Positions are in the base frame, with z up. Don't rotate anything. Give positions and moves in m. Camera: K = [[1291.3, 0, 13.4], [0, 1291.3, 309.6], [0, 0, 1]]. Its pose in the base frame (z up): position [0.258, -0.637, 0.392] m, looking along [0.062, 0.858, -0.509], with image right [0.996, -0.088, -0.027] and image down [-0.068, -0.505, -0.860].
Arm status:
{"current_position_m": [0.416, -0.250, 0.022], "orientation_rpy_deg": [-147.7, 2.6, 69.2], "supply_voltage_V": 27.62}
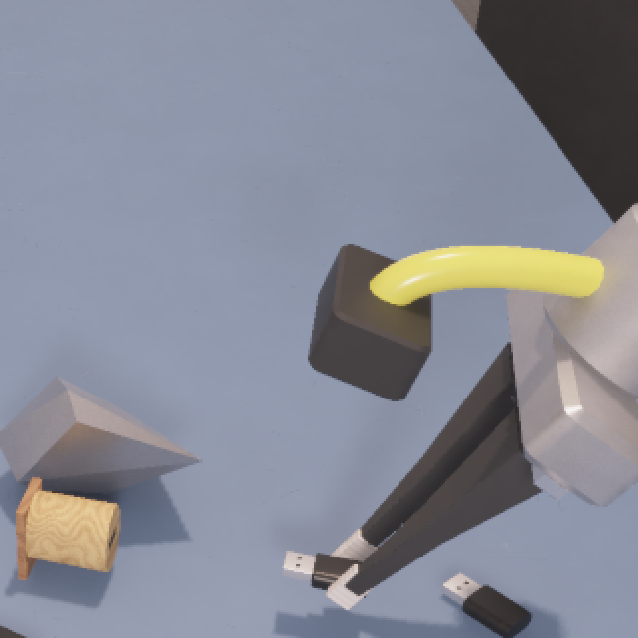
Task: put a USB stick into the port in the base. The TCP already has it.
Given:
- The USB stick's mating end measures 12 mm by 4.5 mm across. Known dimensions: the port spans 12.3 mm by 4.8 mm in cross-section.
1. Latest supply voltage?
27.62 V
